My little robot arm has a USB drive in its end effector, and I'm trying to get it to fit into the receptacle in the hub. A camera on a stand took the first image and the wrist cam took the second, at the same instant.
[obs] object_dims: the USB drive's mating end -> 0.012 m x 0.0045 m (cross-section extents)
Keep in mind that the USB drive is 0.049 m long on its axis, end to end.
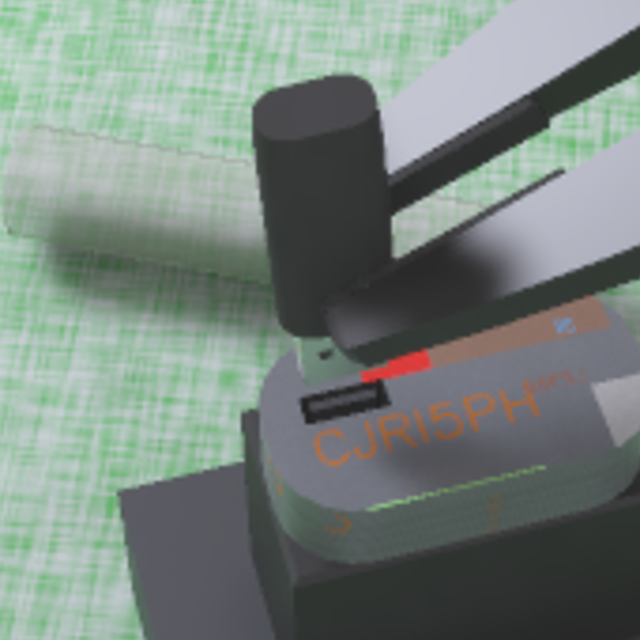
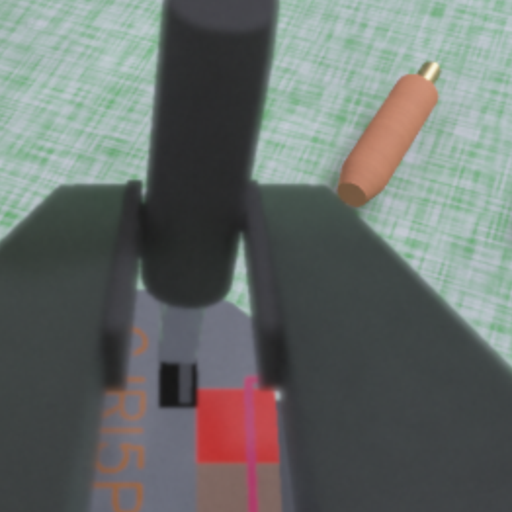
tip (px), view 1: [343, 365]
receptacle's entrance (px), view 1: [344, 401]
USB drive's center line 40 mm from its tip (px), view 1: [320, 157]
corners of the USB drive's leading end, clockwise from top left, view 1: [297, 364], [381, 342], [390, 366], [305, 388]
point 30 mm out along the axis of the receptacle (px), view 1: [342, 269]
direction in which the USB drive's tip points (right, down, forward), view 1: [0.06, 0.68, 0.73]
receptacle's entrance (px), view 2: [178, 366]
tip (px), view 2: [177, 322]
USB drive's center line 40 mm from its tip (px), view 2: [213, 55]
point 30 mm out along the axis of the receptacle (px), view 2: [175, 202]
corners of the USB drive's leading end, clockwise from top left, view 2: [159, 283], [195, 285], [196, 365], [157, 362]
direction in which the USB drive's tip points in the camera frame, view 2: [-0.09, 0.71, 0.70]
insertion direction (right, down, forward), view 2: [0.00, 0.68, 0.73]
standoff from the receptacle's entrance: 0.88 cm
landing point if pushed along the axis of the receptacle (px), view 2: [177, 365]
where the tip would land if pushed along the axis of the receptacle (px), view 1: [344, 402]
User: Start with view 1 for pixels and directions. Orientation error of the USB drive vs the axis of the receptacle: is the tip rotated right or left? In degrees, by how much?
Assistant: right, 4°
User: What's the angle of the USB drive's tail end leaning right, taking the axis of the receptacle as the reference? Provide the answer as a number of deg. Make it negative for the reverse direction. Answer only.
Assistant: -4
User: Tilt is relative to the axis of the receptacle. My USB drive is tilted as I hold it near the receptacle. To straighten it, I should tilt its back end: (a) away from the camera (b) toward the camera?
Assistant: b
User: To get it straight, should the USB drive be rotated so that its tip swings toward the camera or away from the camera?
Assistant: Away from the camera
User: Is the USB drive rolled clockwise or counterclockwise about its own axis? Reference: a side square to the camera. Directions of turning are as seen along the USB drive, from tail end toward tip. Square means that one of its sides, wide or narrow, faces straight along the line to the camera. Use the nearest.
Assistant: counterclockwise
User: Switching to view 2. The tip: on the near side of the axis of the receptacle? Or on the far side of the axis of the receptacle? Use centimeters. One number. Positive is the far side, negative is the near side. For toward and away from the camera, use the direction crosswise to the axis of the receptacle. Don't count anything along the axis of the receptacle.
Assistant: 0.01
